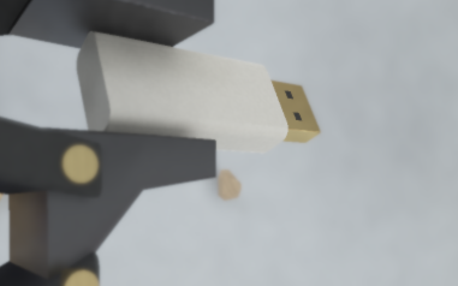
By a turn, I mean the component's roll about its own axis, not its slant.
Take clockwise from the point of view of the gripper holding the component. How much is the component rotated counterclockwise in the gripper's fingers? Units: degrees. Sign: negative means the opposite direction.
+23
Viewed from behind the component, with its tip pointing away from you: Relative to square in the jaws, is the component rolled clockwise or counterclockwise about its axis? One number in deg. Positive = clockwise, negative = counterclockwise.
-23
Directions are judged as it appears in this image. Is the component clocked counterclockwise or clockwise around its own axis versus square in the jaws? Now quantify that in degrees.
23 degrees counterclockwise
